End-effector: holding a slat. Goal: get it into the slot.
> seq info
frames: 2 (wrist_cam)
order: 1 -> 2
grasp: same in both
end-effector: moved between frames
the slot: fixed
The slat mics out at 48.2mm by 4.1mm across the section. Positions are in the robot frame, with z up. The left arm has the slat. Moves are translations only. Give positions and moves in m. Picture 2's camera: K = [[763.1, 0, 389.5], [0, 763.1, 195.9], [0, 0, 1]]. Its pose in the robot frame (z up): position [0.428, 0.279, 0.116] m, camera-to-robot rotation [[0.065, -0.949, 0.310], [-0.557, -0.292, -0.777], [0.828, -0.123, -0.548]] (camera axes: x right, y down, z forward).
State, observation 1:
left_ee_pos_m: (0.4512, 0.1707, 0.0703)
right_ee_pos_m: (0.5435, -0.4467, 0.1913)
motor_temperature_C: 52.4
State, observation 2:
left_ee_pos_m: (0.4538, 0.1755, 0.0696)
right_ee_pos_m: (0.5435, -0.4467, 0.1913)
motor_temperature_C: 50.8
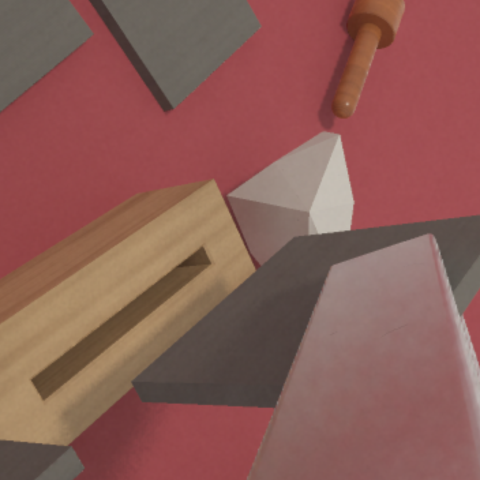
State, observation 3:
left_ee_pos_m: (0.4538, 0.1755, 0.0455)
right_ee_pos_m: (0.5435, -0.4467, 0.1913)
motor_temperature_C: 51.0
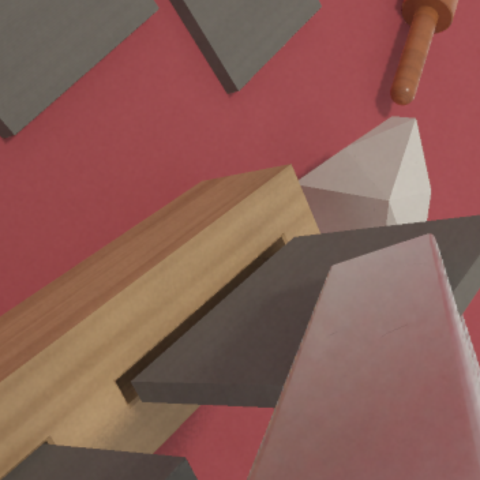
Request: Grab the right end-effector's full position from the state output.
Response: (0.5435, -0.4467, 0.1913)
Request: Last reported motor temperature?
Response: 51.0 C
